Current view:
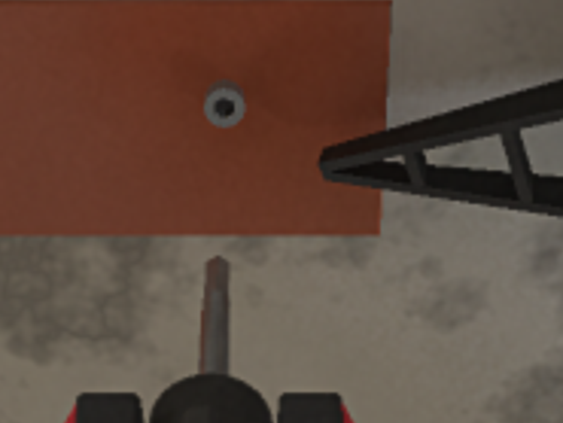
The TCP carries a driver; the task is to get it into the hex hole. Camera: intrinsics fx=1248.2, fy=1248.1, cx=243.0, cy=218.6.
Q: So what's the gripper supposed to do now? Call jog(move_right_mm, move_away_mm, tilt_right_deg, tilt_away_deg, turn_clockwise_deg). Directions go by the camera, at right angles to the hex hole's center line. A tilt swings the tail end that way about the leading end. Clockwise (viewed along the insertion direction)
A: jog(0.0, 0.0, 0, 0, 0)
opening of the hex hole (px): (224,108)
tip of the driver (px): (217,266)
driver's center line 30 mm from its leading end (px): (212,390)
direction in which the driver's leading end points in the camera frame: [0.00, -0.41, 0.91]
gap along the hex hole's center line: 62.2 mm
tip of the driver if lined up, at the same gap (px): (217,266)
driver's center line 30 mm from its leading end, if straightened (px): (212,390)
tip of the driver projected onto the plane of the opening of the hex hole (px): (224,108)
